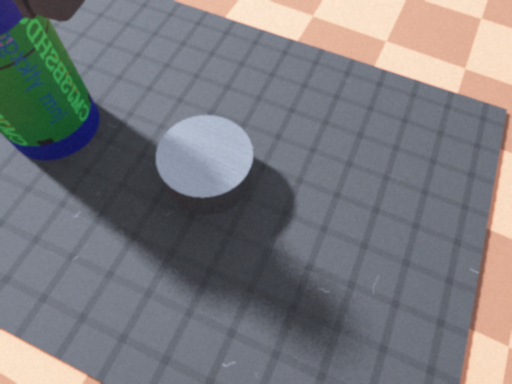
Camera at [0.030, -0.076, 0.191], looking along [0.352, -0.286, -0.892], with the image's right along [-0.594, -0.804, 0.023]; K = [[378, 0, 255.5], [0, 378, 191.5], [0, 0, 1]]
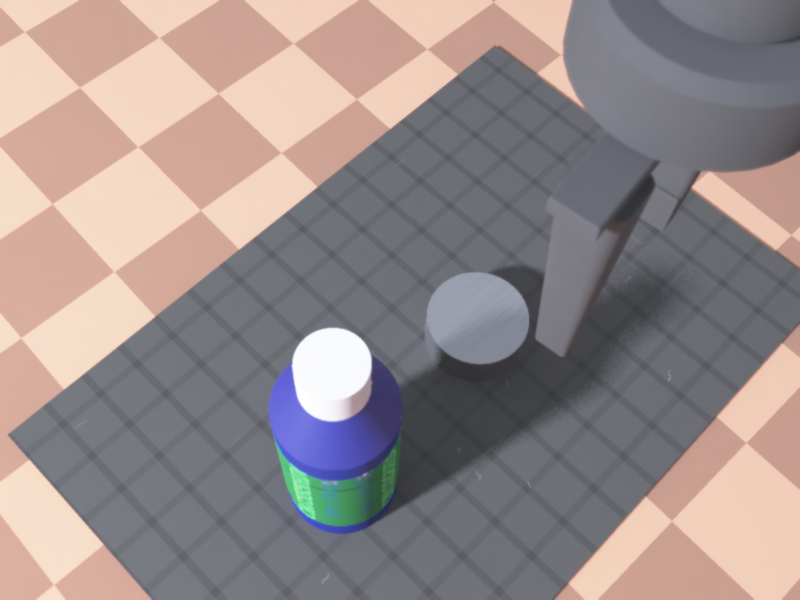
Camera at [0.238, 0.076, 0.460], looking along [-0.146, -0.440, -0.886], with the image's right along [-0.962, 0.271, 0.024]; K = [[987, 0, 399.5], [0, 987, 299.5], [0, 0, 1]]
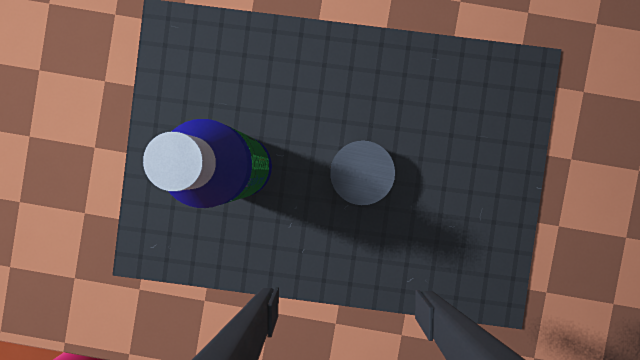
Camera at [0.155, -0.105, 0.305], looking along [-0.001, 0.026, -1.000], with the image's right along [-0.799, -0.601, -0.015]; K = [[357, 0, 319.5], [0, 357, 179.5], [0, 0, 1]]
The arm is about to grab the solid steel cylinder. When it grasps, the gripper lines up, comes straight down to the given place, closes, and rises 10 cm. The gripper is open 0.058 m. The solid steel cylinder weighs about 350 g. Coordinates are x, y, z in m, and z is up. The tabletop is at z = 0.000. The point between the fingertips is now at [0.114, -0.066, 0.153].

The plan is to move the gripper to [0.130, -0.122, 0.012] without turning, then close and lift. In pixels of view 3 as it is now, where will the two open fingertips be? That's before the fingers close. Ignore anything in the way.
[327, 172] and [398, 173]

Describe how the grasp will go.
It's held firmly, and lifts cleanly.

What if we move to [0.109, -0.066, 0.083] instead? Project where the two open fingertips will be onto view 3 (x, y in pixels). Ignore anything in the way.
[299, 265] and [392, 266]

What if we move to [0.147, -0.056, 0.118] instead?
[226, 254] and [336, 256]
